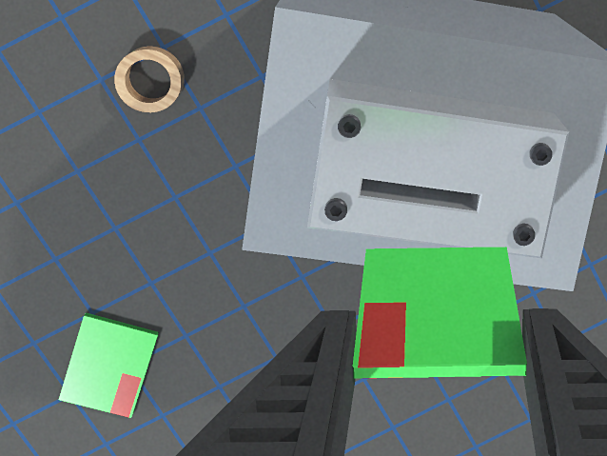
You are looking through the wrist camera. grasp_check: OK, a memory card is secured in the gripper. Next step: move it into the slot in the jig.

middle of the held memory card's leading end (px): (436, 252)
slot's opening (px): (420, 195)
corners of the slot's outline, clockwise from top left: (362, 179), (480, 195), (477, 211), (359, 195)
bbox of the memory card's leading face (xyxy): [366, 246, 506, 259]
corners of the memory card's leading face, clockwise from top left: (366, 248), (506, 246), (506, 256), (366, 259)
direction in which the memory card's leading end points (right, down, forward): [-0.03, -0.35, 0.94]
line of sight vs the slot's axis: 20°
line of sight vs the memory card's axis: 30°
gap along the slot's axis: 40 mm
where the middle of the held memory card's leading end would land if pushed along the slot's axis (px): (421, 176)
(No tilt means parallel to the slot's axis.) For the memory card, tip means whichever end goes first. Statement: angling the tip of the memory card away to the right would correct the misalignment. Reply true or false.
false
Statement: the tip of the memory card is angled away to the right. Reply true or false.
true
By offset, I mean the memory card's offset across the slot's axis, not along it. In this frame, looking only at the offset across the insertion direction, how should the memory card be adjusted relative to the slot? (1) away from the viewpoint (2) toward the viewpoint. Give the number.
1
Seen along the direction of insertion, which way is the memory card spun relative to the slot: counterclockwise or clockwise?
It's spun counterclockwise.
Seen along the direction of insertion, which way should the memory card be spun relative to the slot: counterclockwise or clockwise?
It should be spun clockwise.
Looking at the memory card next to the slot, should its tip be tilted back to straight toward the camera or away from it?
Its tip should be tilted back away from the camera.
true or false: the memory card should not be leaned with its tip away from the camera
false
